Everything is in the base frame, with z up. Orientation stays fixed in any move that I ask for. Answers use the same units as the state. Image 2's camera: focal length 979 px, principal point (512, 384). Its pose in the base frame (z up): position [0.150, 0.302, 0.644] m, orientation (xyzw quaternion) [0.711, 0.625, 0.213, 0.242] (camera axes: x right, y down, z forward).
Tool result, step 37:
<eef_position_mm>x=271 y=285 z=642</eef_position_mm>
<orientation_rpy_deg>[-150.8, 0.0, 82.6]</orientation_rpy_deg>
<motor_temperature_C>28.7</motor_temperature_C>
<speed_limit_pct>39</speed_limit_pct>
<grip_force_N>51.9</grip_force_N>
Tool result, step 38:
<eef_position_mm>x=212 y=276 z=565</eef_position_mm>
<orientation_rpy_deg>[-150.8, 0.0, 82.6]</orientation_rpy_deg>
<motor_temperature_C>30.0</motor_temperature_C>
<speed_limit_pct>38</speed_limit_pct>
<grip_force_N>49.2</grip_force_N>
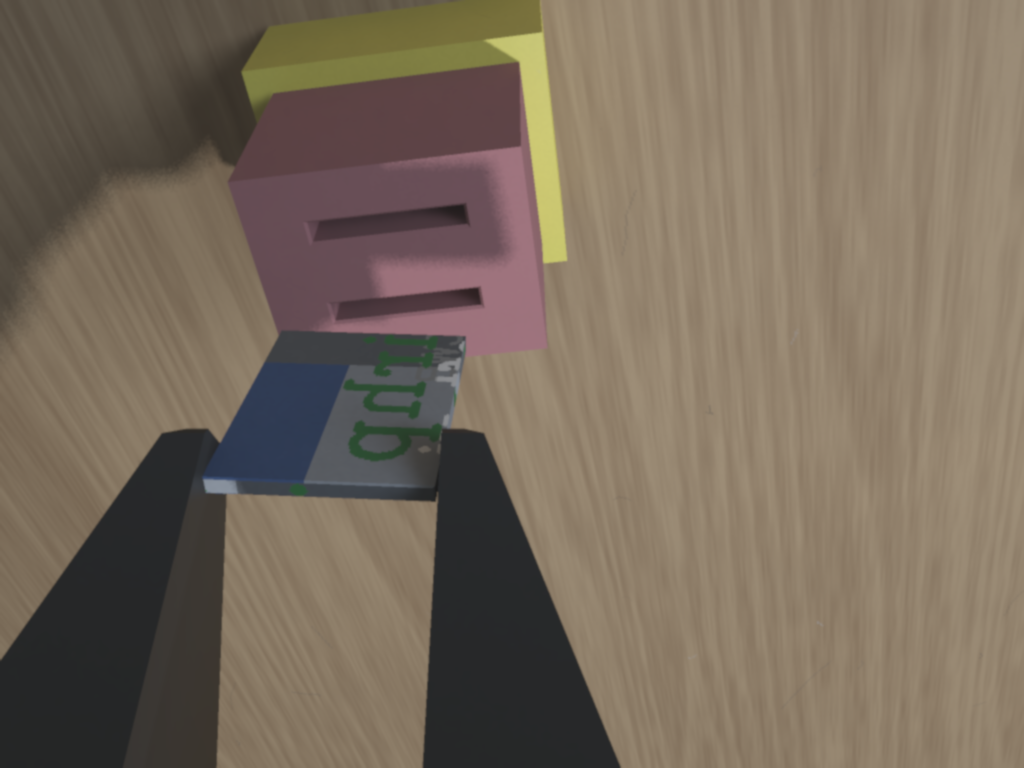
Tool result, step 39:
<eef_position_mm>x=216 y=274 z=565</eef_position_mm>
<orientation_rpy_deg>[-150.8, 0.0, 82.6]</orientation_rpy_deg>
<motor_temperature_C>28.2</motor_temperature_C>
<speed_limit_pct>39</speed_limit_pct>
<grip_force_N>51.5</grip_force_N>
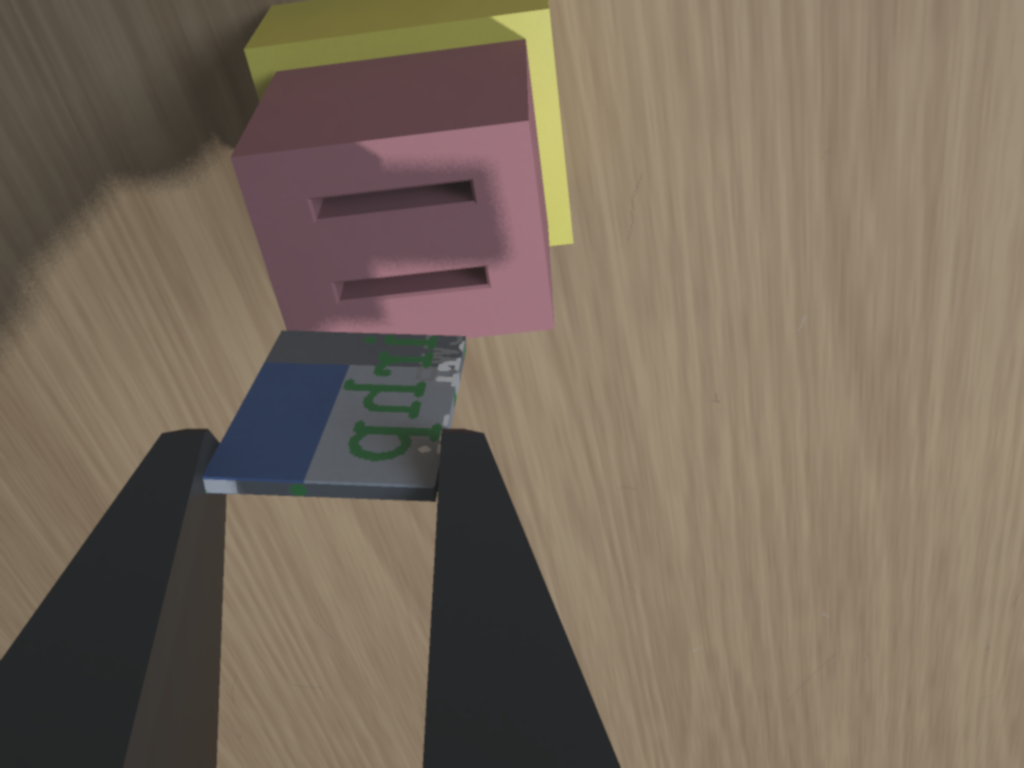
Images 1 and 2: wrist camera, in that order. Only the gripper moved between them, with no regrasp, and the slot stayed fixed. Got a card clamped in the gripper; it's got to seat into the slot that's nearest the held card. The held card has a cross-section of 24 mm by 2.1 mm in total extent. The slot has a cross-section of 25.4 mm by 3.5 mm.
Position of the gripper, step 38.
x=212 y=276 z=565
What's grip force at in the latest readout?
51.5 N
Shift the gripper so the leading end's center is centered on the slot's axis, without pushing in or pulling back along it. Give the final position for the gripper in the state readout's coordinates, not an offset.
x=214 y=273 z=565
